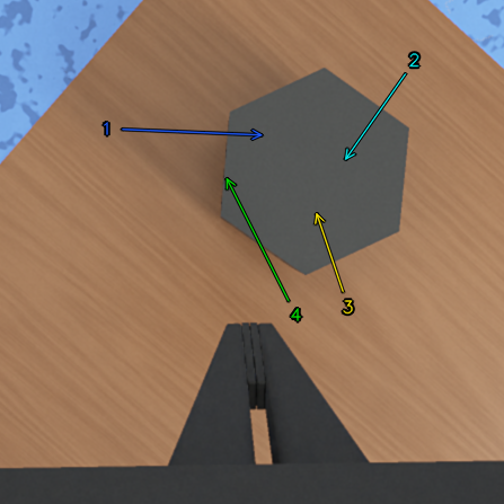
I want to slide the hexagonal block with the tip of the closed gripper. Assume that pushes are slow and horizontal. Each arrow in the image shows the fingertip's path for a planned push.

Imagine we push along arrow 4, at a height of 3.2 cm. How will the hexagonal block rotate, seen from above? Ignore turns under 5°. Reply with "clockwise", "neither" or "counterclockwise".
clockwise
